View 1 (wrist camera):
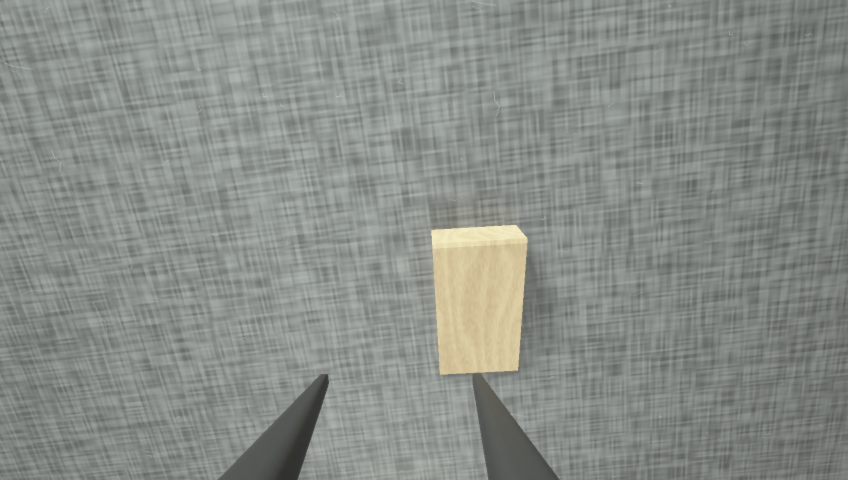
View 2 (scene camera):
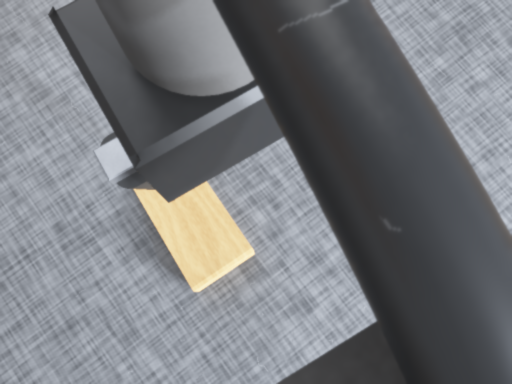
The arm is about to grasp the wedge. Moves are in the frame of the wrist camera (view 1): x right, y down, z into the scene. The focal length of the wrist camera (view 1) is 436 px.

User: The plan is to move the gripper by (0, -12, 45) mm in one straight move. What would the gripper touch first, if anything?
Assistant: The wedge
